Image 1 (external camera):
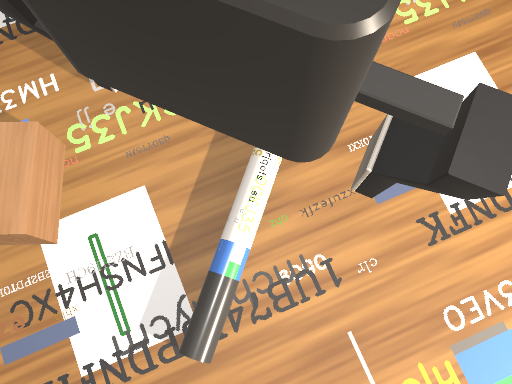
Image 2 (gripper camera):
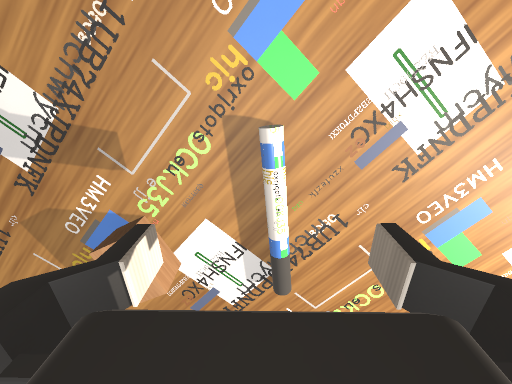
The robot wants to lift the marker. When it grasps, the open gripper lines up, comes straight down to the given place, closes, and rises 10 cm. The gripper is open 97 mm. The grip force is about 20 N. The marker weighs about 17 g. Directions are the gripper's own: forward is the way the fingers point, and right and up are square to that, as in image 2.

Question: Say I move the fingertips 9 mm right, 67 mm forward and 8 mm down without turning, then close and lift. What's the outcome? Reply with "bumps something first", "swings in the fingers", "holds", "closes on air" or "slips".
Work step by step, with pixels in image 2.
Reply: Open fingertips: (211, 198) and (341, 198)
Their height above the table: 7 mm
Way in: clear.
The fingers overlap it by 9 mm from their tips.
Width at the pads: 17 mm
Once gripped, the pads press on it head-on.
Weight: about 17 g
Center of mass: (277, 220), 18 mm horizontally from the middle of where it's gripped
The pads can hold that.
Answer: holds
